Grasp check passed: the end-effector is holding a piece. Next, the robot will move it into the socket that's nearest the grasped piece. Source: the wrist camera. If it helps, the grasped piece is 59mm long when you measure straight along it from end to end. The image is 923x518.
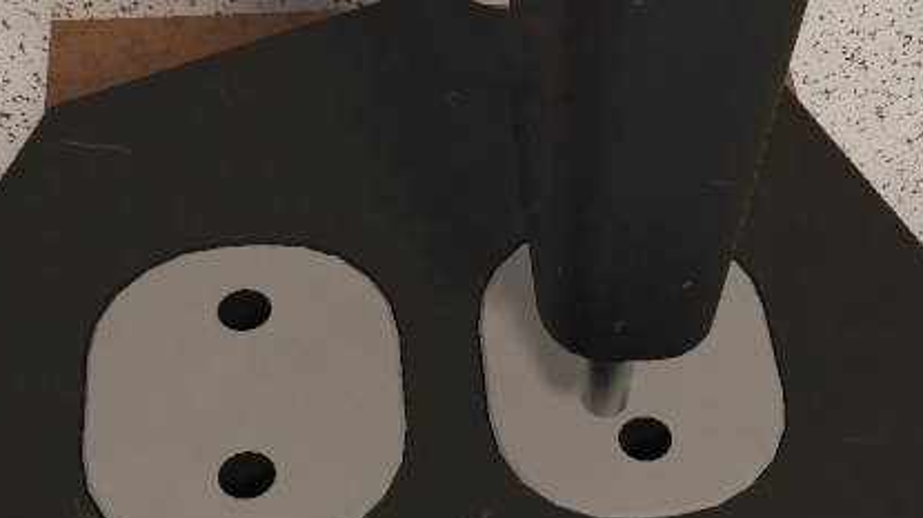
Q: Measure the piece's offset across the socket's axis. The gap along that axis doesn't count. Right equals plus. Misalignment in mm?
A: -4 mm
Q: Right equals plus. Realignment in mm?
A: 4 mm
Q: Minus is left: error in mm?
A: -4 mm
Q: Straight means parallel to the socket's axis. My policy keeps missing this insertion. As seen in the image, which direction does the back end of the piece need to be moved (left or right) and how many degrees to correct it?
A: Left, 4.6 degrees
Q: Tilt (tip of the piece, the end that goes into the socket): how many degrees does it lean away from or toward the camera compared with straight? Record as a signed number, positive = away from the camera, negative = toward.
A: 4.0°
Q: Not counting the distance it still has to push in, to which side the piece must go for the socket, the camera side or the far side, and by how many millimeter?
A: To the far side, 1 mm.
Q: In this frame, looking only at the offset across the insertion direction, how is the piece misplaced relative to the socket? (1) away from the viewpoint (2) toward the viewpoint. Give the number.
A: 2
